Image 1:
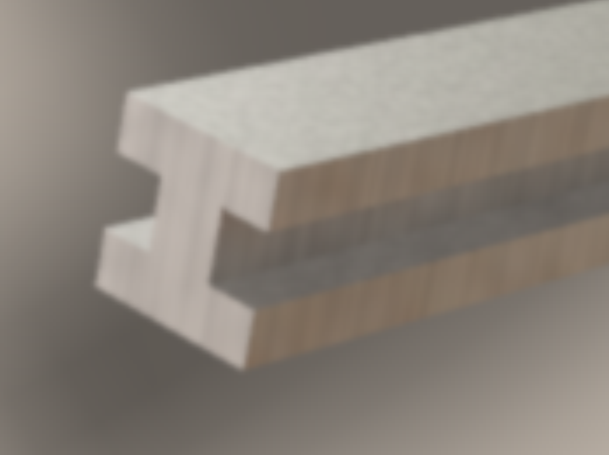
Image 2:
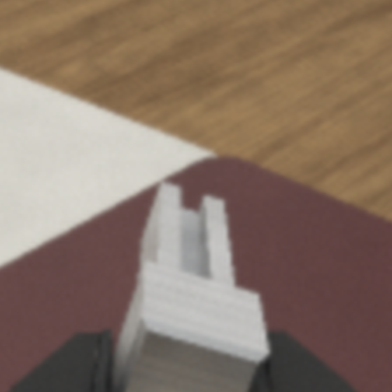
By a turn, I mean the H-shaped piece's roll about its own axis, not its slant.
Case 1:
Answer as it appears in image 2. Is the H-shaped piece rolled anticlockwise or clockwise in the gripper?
Clockwise
